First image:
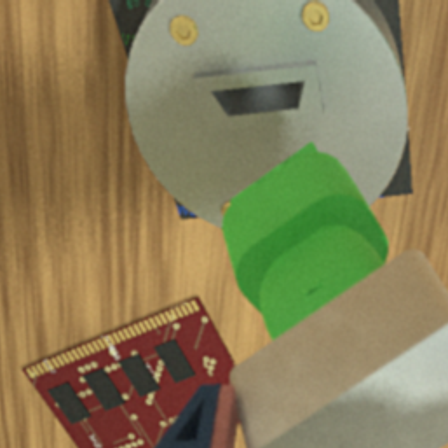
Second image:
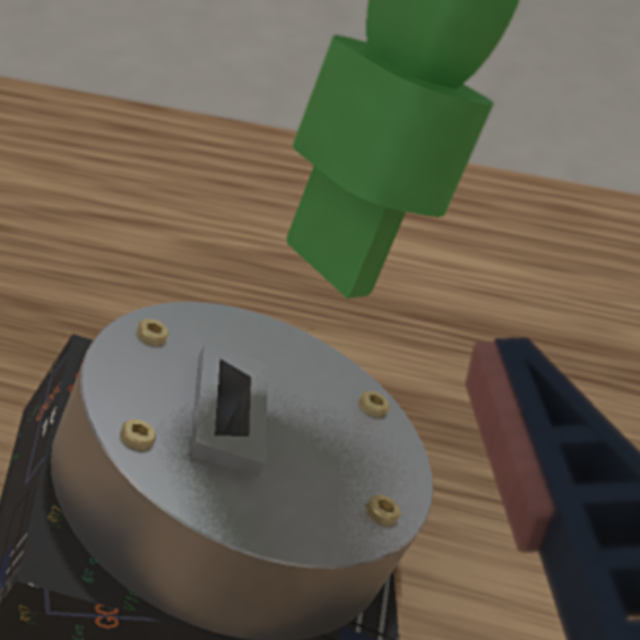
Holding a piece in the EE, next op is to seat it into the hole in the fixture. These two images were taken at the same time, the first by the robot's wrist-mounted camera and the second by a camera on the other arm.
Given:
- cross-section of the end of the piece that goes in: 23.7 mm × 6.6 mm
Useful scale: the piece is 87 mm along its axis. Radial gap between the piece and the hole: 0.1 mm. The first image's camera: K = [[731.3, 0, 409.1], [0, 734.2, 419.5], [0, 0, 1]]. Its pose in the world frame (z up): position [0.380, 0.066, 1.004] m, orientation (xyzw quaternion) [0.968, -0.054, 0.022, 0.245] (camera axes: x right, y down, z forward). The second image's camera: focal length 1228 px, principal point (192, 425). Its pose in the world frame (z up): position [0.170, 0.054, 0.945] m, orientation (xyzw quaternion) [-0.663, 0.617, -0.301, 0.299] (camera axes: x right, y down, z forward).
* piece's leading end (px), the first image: (278, 181)
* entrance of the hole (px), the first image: (260, 99)
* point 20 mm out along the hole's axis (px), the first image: (256, 134)
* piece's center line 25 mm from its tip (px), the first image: (300, 232)
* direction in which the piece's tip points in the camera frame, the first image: [-0.31, -0.66, 0.69]
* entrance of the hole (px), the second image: (233, 400)
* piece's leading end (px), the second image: (329, 272)
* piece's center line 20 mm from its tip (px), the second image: (371, 168)
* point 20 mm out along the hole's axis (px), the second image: (273, 321)
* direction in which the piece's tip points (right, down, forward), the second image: [-0.31, 0.84, 0.43]
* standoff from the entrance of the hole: 31.0 mm
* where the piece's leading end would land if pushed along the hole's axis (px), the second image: (265, 397)
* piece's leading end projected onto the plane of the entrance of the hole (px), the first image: (281, 122)

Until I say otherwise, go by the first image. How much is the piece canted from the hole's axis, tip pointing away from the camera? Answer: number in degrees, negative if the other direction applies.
5

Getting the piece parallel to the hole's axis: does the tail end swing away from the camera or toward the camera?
away

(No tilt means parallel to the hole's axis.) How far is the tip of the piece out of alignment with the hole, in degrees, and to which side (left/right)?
12 degrees, left

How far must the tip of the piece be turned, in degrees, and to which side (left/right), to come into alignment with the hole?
12 degrees, right

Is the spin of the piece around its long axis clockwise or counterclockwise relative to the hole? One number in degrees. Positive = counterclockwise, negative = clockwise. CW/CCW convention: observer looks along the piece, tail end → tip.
24

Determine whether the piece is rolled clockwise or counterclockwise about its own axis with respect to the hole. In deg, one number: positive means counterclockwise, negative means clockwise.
24

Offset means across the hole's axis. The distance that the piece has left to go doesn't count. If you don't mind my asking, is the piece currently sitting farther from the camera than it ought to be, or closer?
farther

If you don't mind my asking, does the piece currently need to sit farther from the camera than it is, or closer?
closer
